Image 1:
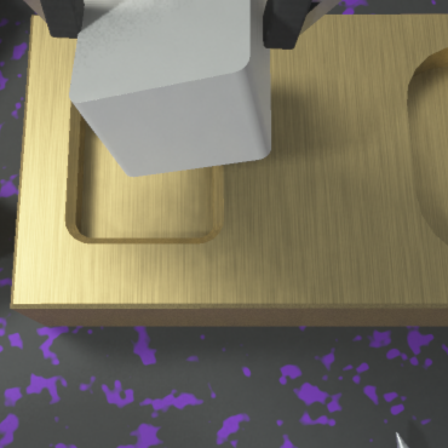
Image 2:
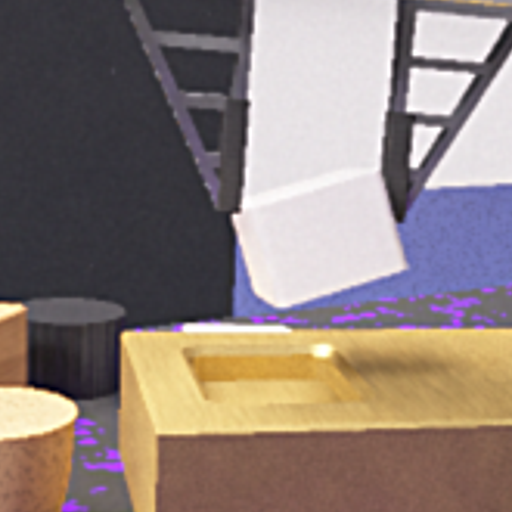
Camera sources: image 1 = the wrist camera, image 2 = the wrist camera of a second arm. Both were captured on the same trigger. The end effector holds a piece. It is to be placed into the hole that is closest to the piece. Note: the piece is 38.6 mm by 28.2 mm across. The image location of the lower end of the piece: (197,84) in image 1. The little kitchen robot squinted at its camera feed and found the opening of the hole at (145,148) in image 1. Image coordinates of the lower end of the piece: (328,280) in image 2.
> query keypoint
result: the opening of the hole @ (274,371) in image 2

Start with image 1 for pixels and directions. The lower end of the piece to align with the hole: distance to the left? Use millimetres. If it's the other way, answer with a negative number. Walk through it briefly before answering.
Lower end at (197,84), hole at (145,148)
Gap along the axis ≈ 19.4 mm
Pushed straight in, it lands at (195,134)
Its miss has a component of 50.5 px to the right
Scale that way ≈ 4.27 px/mm
Offset = 50.5 / 4.27 = 11.8 mm
Answer: 11.8
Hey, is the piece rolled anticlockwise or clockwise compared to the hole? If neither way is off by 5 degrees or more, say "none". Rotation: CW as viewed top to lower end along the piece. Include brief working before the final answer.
Across its lower end, its midline runs from (131,96) to (270,70)
Matched to the hole, that would run from (131,98) to (270,68)
So it's rolled about 1° clockwise
Answer: none
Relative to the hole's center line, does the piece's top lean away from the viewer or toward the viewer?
away
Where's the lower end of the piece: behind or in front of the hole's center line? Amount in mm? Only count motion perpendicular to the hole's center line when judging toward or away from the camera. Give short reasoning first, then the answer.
Image 1: lower end at (197,84), hole at (145,148)
Image 2: lower end at (328,280), hole at (274,371)
Let g be the gap along the axis, d the offset away from image 1's camera, and s the offset to the right in image 1
s ≈ 11.8 mm
In image 1 it looks 10.6 mm out along the axis: 0.47 g + 0.88 d - 0.09 s = 10.6
In image 2 it looks 20.2 mm out along the axis: 0.96 g + 0.26 d + 0.07 s = 20.2
Solving: g = 19.4 mm, d = 2.9 mm
Answer: behind, 2.9 mm
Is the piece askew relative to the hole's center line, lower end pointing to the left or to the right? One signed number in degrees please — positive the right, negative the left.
17
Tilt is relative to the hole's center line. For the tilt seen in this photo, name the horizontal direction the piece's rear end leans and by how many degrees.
Left, 17°
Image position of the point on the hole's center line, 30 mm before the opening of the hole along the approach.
(132,64)
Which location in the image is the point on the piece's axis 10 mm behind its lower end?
(182,44)
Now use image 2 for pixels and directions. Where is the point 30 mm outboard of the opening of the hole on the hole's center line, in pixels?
(280,234)
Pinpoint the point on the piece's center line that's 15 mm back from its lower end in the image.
(308,214)
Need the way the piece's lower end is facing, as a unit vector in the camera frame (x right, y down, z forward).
[0.27, 0.95, 0.16]
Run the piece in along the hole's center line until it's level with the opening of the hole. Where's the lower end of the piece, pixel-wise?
(323,366)
